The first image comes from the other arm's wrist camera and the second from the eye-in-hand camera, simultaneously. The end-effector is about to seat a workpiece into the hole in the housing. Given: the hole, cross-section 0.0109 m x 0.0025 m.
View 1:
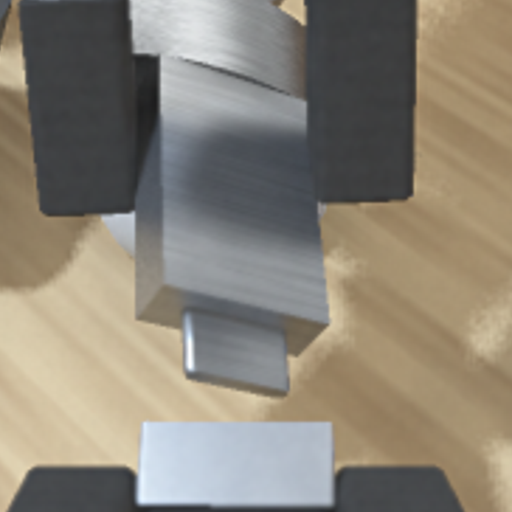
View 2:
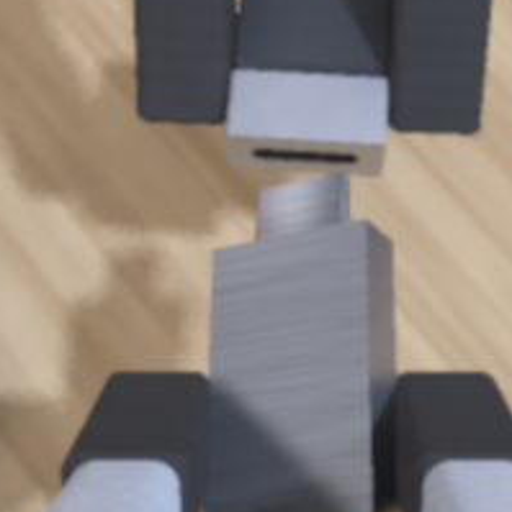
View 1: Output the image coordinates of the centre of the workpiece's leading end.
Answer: (237, 385)
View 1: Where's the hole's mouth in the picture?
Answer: (237, 442)
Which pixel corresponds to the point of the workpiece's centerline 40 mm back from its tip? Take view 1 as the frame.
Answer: (218, 50)
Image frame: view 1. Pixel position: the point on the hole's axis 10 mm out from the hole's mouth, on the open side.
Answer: (238, 343)
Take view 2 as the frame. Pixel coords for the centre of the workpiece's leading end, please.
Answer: (302, 184)
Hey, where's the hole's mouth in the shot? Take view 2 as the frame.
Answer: (305, 156)
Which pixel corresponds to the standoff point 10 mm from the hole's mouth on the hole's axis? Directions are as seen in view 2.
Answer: (298, 247)
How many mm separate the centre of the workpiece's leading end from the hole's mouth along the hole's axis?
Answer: 4.3 mm
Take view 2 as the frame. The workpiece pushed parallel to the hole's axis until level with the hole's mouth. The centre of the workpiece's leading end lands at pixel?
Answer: (304, 145)
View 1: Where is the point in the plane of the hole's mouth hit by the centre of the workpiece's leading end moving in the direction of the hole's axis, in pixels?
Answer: (237, 429)
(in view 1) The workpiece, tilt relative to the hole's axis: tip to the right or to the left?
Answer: right
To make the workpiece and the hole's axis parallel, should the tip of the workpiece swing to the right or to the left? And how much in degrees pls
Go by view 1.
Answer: left, 4 degrees
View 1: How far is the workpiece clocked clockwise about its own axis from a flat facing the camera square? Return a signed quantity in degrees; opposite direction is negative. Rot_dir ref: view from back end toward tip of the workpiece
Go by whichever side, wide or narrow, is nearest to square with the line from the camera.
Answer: -29
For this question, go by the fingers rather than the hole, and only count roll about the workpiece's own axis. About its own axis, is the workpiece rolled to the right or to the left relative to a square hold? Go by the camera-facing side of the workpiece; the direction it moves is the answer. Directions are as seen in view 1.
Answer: right
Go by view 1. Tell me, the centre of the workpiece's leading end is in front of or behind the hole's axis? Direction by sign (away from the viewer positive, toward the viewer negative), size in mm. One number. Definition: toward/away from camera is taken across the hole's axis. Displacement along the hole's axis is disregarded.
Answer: -2.4
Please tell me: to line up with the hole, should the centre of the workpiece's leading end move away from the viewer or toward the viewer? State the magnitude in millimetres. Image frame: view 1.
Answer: away, 2.4 mm
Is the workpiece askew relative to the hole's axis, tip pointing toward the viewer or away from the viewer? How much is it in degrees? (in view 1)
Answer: 0 degrees
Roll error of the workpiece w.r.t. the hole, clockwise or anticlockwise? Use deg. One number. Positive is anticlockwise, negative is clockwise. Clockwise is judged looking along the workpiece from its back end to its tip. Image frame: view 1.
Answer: 28
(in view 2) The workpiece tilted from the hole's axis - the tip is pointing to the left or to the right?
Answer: left
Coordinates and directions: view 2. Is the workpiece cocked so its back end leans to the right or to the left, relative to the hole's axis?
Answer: right
